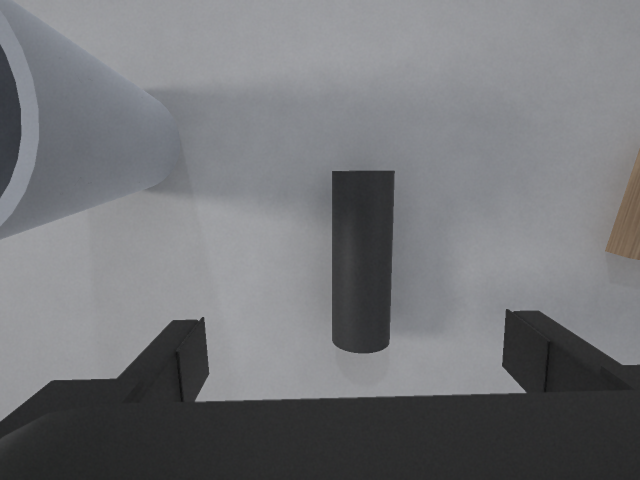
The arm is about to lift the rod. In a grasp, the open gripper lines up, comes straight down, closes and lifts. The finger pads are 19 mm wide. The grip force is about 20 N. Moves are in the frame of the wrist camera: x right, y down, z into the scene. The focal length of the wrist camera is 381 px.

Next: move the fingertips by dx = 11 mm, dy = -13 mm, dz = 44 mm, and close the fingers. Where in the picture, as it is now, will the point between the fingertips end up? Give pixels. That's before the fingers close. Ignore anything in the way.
(371, 284)

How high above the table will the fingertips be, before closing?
28 mm

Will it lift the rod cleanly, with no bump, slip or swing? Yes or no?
No
